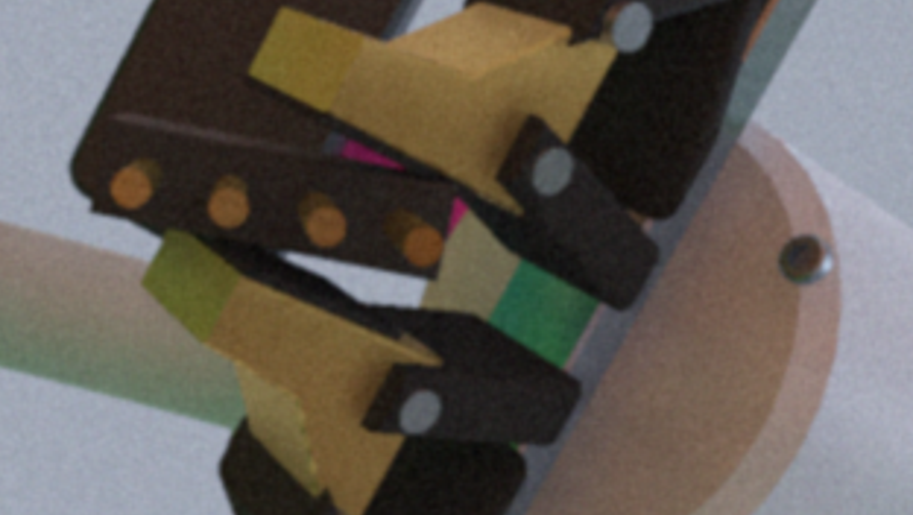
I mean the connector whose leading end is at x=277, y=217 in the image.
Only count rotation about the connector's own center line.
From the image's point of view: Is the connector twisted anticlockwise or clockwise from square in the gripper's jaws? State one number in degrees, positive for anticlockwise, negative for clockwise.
16
